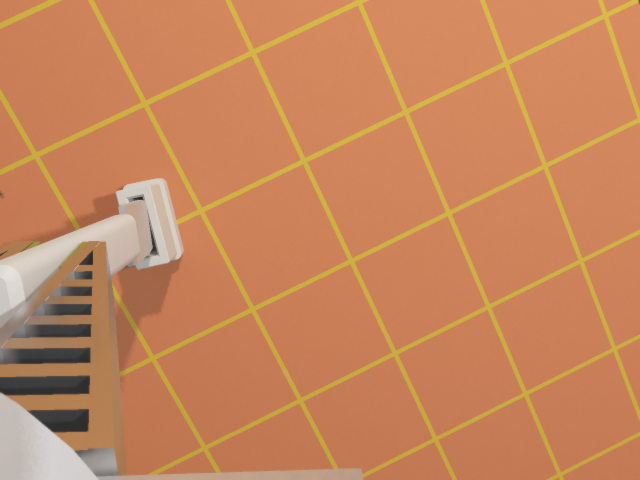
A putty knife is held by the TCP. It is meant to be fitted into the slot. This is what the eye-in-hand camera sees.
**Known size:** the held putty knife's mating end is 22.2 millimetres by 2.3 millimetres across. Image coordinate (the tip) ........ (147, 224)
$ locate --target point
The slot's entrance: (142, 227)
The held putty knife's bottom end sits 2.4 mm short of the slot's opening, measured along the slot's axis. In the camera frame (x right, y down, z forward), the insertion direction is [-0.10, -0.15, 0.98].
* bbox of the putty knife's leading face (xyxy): [143, 200, 152, 247]
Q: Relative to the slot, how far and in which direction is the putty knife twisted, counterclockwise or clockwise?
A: It's twisted 7° clockwise.
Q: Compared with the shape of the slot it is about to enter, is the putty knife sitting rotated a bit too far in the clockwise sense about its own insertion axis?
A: Yes
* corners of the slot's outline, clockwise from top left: (127, 199), (142, 196), (157, 255), (143, 258)
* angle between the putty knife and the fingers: 13°
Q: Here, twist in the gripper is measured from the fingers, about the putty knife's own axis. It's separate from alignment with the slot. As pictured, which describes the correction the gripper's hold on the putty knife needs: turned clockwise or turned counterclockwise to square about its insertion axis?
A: It needs to be turned clockwise.
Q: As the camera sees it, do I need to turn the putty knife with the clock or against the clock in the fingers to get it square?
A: with
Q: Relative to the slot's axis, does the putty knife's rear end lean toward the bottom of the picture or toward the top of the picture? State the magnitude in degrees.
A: down, 1°
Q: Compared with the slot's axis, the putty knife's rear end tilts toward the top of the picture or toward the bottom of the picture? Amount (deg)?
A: down, 1°
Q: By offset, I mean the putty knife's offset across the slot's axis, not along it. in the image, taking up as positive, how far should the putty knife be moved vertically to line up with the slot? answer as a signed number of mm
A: -2 mm
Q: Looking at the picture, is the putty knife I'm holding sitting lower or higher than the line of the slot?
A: higher
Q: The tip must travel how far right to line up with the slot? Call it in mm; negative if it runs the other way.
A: -3
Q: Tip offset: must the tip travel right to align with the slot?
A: no
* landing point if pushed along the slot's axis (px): (149, 223)
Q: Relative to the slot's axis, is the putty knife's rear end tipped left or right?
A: left
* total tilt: 2°
